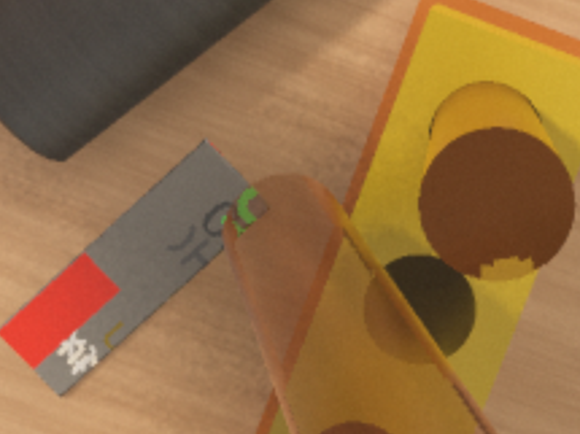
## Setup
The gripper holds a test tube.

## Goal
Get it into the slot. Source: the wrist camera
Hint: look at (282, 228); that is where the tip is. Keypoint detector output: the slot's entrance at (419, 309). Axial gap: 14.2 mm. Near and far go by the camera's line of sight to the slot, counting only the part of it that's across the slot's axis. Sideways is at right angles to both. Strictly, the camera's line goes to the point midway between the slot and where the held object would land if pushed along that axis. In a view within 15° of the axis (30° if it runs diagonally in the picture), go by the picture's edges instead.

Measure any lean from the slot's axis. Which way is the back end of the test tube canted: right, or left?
It's canted right.
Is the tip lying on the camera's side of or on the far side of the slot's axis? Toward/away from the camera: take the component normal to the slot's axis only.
camera's side
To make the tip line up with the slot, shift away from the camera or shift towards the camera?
away
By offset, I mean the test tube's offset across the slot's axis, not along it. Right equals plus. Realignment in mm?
22.9 mm
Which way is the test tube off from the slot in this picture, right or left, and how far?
Left, 22.9 mm
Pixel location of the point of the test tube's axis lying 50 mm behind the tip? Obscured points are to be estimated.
(374, 406)
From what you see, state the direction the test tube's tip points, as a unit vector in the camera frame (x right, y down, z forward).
[-0.33, -0.23, 0.92]
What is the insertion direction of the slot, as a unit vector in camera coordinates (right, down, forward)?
[0.00, -0.10, 1.00]
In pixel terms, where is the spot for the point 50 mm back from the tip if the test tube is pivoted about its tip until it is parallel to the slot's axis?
(196, 346)
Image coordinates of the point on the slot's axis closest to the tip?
(415, 339)
